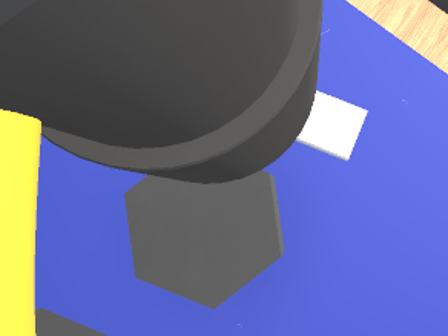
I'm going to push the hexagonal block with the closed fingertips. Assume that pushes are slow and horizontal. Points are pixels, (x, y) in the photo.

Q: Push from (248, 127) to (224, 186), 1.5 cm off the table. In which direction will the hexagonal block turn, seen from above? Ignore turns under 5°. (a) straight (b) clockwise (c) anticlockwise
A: a
